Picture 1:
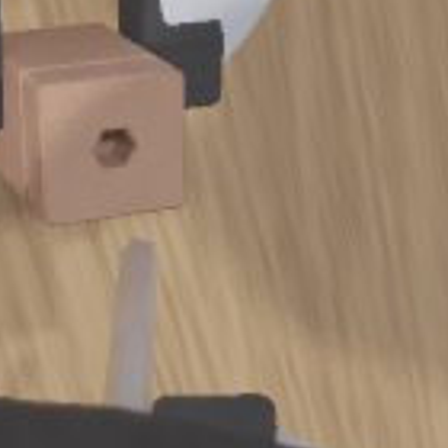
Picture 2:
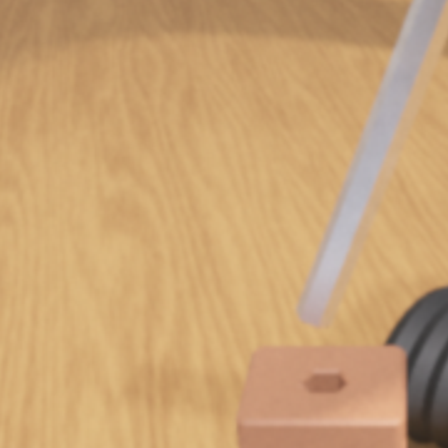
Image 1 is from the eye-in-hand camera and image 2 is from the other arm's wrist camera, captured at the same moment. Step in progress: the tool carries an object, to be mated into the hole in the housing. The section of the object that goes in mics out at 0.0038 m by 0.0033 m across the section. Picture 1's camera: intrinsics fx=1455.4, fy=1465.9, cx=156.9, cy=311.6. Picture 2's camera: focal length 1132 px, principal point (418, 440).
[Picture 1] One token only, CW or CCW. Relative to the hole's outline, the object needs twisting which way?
CCW
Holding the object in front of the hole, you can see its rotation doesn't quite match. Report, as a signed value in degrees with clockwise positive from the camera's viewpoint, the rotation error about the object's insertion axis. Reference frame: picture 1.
+13.7 degrees
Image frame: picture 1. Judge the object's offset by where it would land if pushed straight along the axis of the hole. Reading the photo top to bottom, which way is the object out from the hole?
Toward the bottom
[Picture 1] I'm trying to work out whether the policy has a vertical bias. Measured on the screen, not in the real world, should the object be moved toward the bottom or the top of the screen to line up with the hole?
Top
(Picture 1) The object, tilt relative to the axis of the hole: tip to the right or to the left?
Right
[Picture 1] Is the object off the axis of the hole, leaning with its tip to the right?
Yes
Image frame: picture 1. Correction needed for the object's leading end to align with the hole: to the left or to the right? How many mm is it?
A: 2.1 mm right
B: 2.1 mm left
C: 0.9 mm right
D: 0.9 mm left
B
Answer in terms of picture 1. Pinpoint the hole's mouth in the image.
(115, 149)
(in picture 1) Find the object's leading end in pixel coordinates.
(139, 254)
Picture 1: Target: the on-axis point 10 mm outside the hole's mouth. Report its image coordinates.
(152, 180)
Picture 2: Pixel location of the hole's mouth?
(324, 380)
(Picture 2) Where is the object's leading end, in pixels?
(312, 319)
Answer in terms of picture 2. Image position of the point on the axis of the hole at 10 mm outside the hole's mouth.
(319, 278)
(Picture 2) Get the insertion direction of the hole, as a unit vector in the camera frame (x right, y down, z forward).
[0.00, 0.84, 0.55]
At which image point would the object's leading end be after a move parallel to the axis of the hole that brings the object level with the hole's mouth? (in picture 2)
(313, 326)
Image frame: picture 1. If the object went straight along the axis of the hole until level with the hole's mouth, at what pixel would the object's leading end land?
(137, 252)
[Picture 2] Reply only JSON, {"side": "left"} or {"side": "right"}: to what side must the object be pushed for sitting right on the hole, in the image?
{"side": "right"}
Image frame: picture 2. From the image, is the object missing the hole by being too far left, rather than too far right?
Yes
